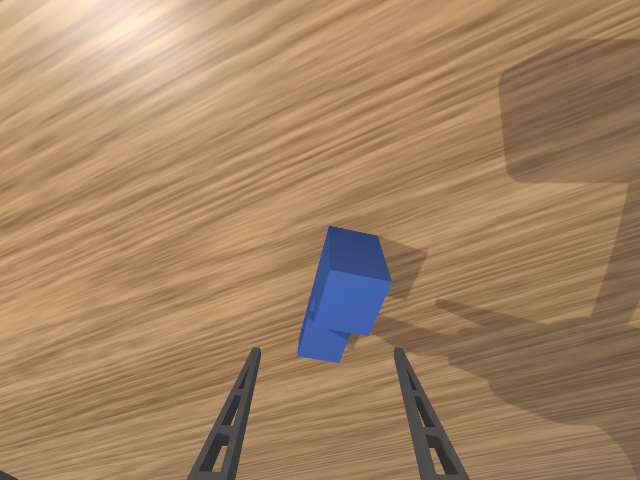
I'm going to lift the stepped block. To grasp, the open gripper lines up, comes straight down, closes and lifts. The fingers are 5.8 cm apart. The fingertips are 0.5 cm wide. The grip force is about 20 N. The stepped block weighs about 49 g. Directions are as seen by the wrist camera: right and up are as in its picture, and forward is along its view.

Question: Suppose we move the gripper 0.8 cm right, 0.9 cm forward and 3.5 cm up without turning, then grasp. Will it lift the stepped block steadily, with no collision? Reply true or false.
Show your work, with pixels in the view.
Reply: Open fingertips: (282, 269) and (407, 268)
Their height above the table: 2.4 cm
Way in: clear.
The fingers overlap it by 1.6 cm from their tips.
Width at the pads: 2.7 cm
Once gripped, the pads press on it about 10° from head-on.
Weight: about 49 g
Center of mass: (339, 296), 2.4 cm horizontally from the middle of where it's gripped
The pads can hold that.
Answer: true

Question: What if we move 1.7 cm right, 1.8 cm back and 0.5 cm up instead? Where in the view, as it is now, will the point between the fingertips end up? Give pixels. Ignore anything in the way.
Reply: (373, 355)

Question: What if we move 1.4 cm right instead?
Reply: (358, 351)
